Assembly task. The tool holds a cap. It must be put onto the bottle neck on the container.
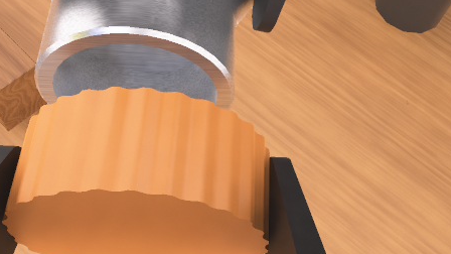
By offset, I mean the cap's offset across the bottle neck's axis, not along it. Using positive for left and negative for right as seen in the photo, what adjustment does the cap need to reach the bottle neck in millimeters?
+4.0 mm
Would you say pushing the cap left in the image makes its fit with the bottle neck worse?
No
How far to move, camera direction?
1.5 mm away from the camera.
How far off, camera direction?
1.5 mm too close to the camera.
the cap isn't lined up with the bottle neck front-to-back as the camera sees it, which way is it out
forward, toward the camera
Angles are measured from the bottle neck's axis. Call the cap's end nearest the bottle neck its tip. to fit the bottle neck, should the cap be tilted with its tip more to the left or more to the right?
left
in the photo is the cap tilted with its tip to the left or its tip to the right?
right
